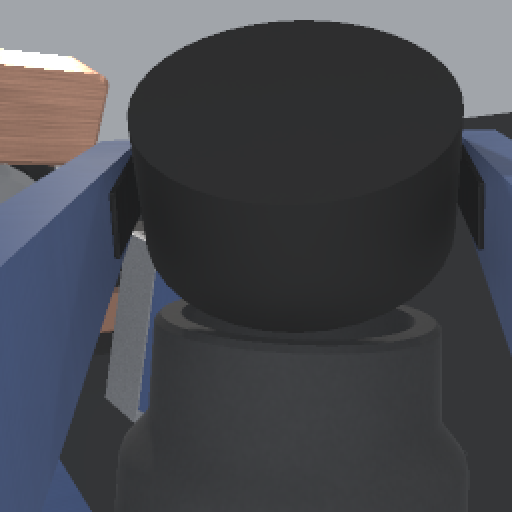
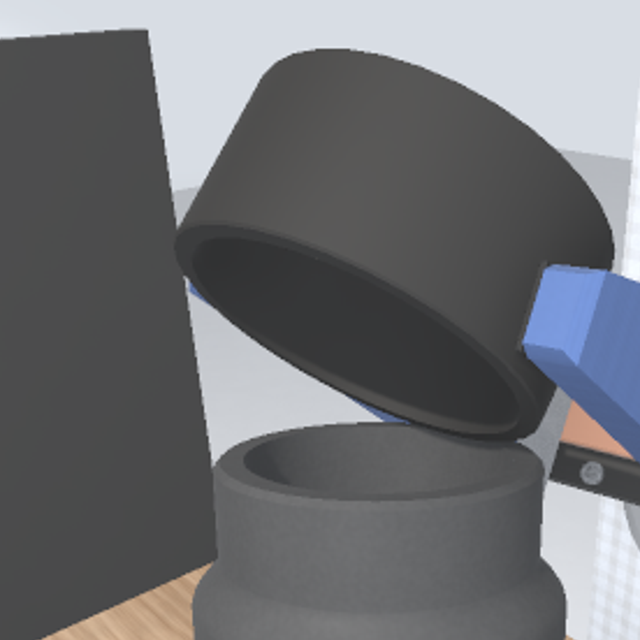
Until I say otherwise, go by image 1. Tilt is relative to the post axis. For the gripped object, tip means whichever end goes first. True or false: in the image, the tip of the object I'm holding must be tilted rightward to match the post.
False

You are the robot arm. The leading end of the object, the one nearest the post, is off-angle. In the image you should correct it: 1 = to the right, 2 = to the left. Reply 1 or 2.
2

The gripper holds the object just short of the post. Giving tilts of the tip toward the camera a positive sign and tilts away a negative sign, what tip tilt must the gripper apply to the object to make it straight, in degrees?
+37°

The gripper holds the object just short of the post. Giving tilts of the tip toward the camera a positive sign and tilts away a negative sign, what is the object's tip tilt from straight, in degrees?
-37°

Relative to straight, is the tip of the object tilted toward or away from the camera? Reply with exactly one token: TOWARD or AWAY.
AWAY

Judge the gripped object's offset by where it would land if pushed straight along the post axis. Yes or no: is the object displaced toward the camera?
No

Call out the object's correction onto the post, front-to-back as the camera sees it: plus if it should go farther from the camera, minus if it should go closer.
-4.5 mm

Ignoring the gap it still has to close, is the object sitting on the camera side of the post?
No
